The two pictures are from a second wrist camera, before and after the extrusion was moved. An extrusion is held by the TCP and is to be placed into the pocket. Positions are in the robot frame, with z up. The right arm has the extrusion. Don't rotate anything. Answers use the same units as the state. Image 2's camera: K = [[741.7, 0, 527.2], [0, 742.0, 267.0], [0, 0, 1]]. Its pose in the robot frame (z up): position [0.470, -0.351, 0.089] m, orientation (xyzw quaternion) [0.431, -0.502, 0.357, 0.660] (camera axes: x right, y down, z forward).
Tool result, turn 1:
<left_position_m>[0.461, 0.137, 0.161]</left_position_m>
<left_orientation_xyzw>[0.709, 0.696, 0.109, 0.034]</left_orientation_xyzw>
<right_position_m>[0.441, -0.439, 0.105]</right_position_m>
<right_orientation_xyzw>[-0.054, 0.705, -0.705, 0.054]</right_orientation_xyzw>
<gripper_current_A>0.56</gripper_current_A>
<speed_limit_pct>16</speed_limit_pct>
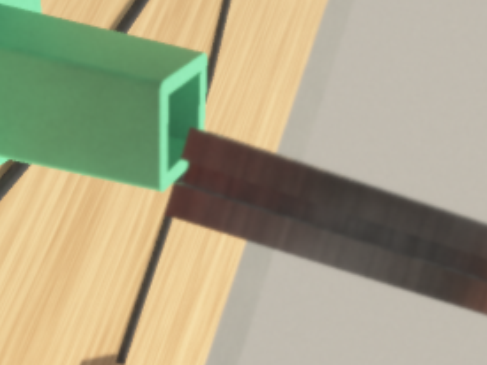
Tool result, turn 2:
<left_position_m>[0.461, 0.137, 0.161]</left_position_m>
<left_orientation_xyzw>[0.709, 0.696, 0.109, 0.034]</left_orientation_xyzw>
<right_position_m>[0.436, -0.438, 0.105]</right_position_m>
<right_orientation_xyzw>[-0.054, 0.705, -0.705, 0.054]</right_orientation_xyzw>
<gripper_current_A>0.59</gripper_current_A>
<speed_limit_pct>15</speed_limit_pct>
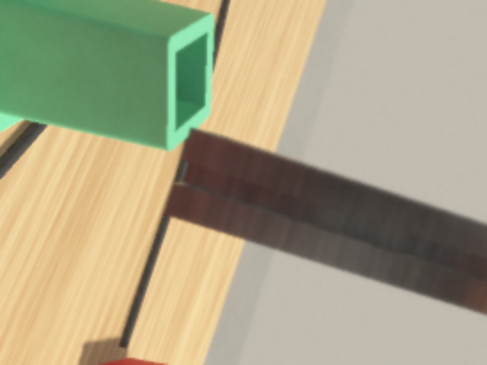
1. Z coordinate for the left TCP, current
0.161
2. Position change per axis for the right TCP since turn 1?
[-0.005, 0.001, 0.000]
